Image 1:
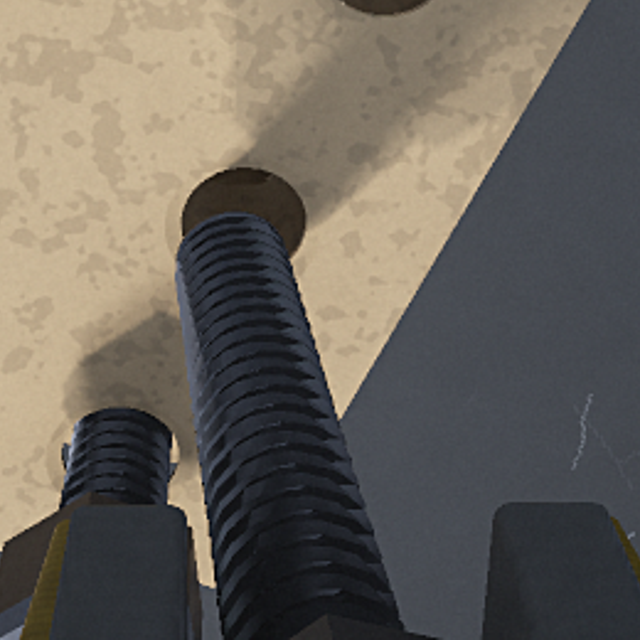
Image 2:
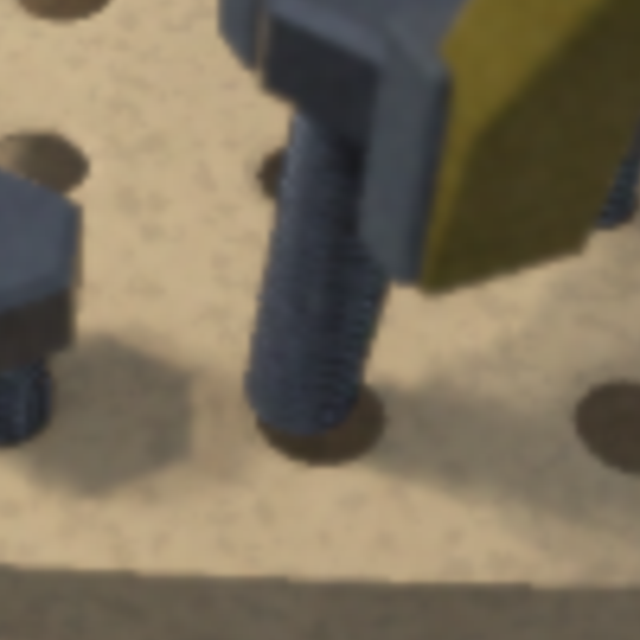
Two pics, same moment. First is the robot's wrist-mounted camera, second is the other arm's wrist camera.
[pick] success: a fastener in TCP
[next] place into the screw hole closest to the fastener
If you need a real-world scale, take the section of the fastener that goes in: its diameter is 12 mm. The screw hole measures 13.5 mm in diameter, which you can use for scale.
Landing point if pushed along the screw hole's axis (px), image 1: (229, 242)
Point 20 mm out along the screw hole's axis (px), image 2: (340, 271)
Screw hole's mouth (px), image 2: (321, 410)
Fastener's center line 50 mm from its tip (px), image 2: (388, 20)
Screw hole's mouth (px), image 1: (244, 227)
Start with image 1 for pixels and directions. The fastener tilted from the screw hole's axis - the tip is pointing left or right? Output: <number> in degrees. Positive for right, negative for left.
-7
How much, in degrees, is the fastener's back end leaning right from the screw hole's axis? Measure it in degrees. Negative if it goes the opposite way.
7
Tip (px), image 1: (229, 257)
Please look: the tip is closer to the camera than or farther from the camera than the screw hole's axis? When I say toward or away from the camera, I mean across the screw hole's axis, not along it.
Farther
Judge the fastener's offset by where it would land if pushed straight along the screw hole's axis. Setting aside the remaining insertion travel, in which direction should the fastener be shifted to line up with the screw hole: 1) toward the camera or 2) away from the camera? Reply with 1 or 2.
1
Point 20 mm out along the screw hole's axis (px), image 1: (248, 365)
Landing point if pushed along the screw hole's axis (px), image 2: (298, 404)
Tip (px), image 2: (300, 388)
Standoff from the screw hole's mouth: 2.5 mm
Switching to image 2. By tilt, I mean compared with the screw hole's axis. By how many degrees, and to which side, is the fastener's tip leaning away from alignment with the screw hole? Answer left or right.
4 degrees, left
